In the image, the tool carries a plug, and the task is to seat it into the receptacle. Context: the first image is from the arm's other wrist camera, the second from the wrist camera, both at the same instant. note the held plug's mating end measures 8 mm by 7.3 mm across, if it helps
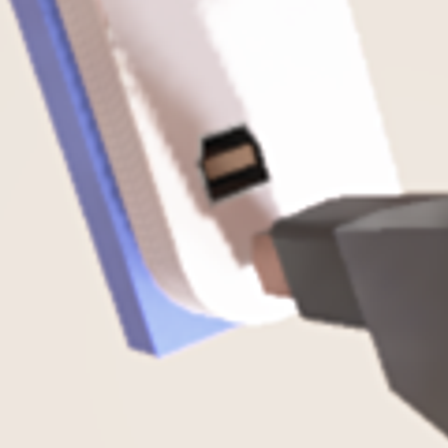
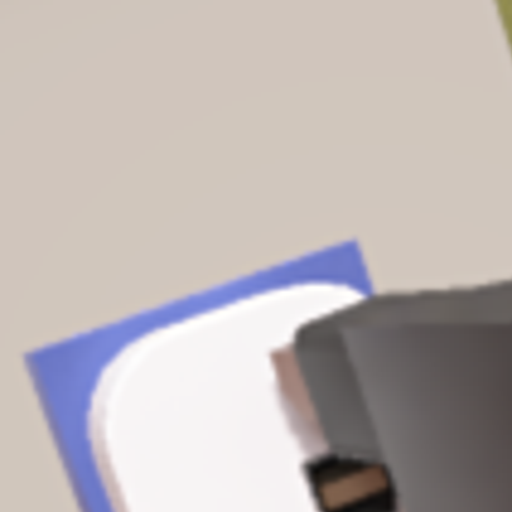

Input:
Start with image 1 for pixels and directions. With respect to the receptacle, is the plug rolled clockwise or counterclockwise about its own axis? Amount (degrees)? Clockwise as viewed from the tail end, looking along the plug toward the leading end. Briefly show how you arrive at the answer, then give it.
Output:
Across its leading end, its midline runs from (271, 226) to (291, 283)
Matched to the receptacle, that would run from (272, 226) to (290, 284)
So it's rolled about 1° counterclockwise
Final answer: 1° counterclockwise

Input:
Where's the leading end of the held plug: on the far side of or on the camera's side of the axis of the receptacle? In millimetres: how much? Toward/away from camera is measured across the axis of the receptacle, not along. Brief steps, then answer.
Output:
Image 1: leading end at (281, 255), receptacle at (232, 161)
Image 2: leading end at (317, 372), receptacle at (356, 487)
Let g be the gap along the axis, d the offset away from image 1's camera, and s the offset downward in image 1
s ≈ 10.9 mm
In image 1 it looks 5.5 mm out along the axis: 0.41 g + 0.91 d - 0.07 s = 5.5
In image 2 it looks -5.7 mm out along the axis: 0.27 g - 0.95 d - 0.18 s = -5.7
Solving: g = 4.0 mm, d = 5.1 mm
Final answer: 5.1 mm to the far side
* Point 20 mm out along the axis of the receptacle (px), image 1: (308, 159)
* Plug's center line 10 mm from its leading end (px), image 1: (315, 257)
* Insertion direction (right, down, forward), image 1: [-0.49, -0.10, 0.87]
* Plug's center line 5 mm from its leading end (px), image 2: (334, 373)
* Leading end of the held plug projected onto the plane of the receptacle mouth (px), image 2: (307, 373)
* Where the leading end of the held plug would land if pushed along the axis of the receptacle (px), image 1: (267, 253)
